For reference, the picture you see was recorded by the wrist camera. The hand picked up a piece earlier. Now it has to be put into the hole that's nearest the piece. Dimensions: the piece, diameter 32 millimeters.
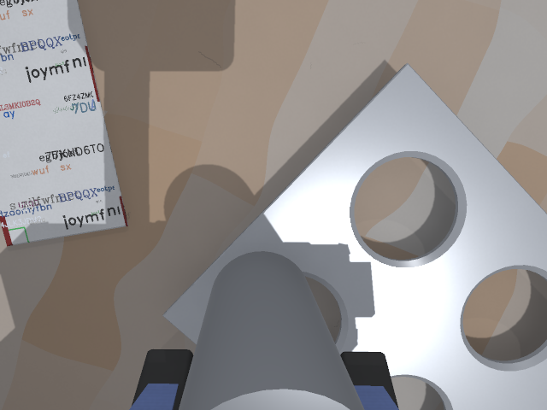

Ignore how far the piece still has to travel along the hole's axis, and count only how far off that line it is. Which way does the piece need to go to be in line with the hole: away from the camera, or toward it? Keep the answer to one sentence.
It needs to go away from the camera.

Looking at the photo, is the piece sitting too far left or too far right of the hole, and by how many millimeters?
Too far left, 10 mm

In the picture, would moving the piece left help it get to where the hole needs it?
No

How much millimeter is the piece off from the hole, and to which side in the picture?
10 mm to the left

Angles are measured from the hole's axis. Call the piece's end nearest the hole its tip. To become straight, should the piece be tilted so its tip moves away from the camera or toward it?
It should be tilted so its tip moves away from the camera.

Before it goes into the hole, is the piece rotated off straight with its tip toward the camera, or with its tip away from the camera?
It's rotated with its tip toward the camera.

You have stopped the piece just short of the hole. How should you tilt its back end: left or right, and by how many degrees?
Left, 2.6°

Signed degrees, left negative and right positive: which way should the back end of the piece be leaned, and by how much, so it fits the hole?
-2.6°

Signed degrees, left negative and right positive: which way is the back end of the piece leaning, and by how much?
+2.6°
